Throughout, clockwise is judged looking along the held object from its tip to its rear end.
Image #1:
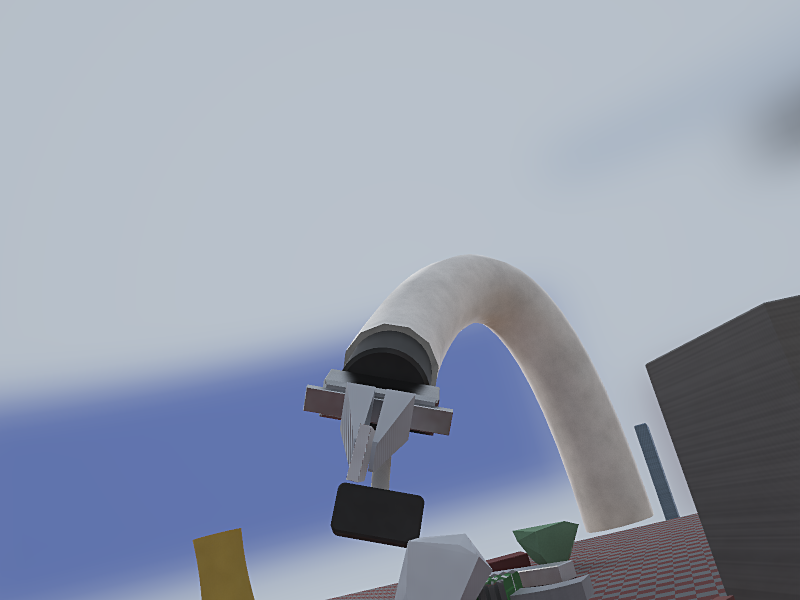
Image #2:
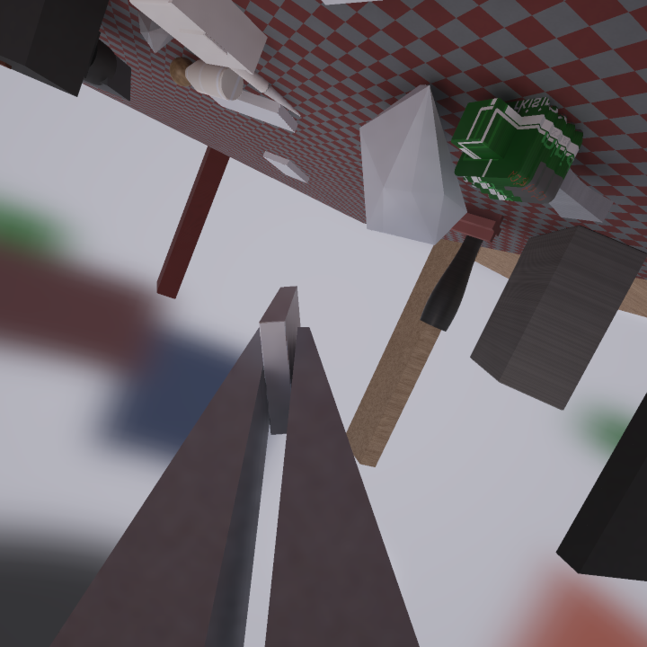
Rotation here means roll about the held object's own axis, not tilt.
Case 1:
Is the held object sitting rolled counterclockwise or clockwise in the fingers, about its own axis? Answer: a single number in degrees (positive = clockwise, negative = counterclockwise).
4
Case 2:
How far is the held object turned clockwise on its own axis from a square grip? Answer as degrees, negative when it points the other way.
4
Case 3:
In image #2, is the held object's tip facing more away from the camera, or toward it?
Away
